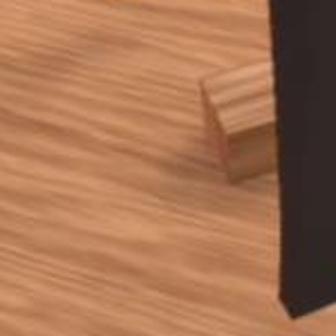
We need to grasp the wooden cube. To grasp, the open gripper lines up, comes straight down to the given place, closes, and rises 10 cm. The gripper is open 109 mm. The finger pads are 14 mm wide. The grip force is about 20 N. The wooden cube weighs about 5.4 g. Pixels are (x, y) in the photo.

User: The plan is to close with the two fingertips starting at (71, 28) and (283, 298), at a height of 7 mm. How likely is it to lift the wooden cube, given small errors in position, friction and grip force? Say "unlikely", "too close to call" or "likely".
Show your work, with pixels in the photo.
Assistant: Way in: clear.
Between the pads: nothing. They close 3 mm to the side of it.
Answer: unlikely
